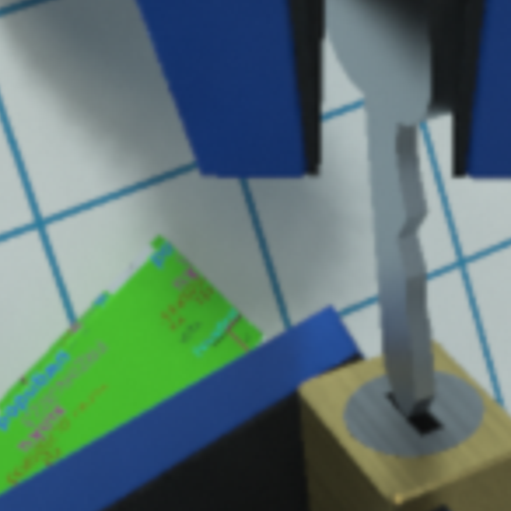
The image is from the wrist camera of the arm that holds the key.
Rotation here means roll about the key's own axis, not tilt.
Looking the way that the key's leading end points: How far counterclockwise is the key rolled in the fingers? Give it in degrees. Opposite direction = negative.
27.9
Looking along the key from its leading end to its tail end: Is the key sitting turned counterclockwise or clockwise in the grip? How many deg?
Clockwise, 27.9°
